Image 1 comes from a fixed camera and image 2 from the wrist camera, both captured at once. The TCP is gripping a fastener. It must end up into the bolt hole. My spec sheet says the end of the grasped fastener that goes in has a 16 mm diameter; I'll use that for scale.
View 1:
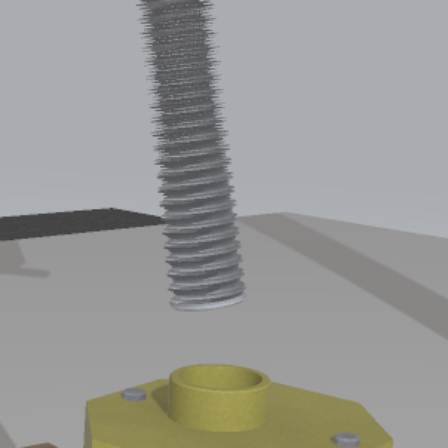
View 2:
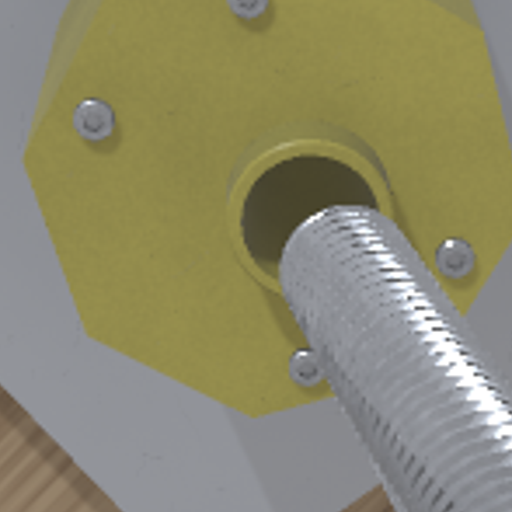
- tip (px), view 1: (208, 303)
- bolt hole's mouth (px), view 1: (220, 376)
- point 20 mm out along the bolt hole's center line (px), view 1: (226, 279)
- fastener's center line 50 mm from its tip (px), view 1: (181, 56)
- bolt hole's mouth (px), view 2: (310, 223)
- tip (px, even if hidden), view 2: (343, 267)
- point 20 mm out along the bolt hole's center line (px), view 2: (316, 283)
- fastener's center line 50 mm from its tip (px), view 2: (455, 448)
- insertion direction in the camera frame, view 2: [-0.07, -0.52, 0.85]
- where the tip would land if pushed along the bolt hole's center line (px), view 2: (338, 223)
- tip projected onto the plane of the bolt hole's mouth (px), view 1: (204, 375)

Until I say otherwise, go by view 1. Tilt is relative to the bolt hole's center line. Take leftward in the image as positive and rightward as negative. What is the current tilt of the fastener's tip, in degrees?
-10°

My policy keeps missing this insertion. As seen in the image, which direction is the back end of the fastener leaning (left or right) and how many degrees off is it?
Left, 10 degrees

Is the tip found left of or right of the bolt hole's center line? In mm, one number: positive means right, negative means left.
-3.3

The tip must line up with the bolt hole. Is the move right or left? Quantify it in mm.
right, 3.3 mm
